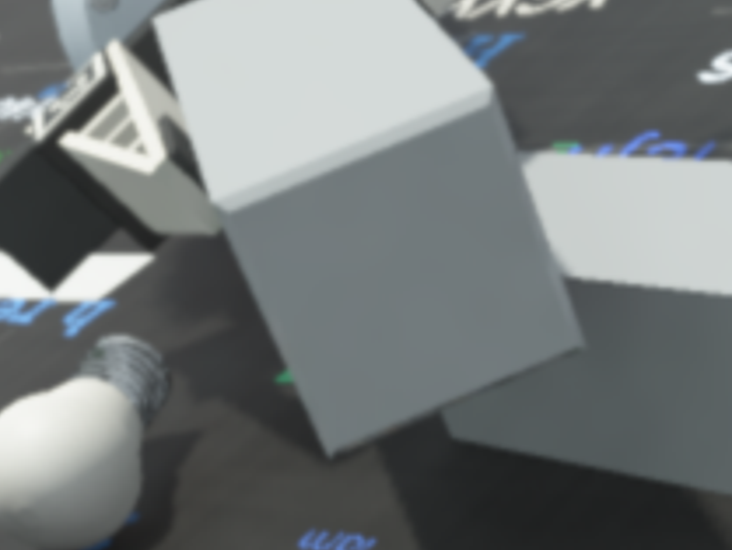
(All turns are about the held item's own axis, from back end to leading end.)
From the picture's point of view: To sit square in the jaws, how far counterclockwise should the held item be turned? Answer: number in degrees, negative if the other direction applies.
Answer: 22
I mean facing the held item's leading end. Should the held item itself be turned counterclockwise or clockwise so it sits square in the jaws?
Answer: Counterclockwise
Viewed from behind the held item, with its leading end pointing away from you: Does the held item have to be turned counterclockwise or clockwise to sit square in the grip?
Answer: Clockwise
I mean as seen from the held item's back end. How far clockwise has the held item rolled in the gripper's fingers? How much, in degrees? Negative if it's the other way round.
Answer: -22
